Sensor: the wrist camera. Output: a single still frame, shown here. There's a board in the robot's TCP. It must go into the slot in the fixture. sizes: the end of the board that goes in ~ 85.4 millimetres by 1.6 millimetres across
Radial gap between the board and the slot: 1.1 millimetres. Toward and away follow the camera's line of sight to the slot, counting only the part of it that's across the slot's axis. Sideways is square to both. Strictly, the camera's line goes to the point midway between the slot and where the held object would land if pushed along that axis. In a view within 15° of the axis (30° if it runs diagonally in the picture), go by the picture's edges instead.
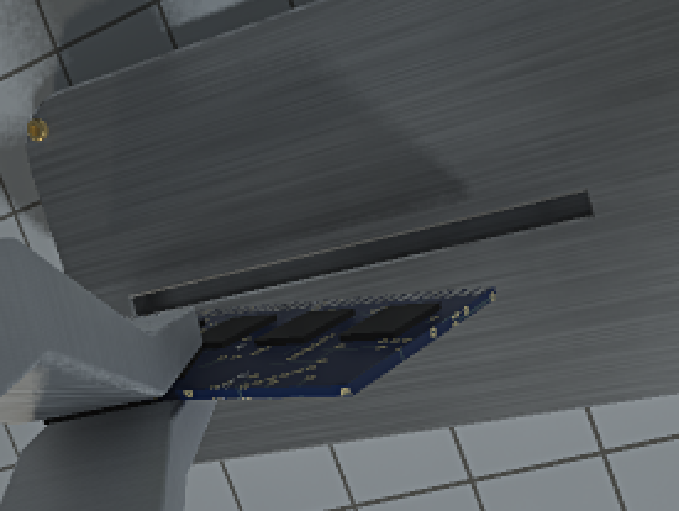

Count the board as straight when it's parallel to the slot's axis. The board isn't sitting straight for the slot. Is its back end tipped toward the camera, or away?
Away

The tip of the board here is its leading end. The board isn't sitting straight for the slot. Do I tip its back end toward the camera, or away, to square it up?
Toward

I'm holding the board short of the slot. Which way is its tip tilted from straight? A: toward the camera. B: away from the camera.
A

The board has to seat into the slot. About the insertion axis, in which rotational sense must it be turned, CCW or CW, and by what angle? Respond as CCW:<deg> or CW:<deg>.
CCW:5

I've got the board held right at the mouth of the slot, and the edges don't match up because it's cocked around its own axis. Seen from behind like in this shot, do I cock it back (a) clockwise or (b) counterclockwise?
b

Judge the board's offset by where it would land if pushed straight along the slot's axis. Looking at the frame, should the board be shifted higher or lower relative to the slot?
Higher

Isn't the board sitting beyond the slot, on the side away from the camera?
Yes
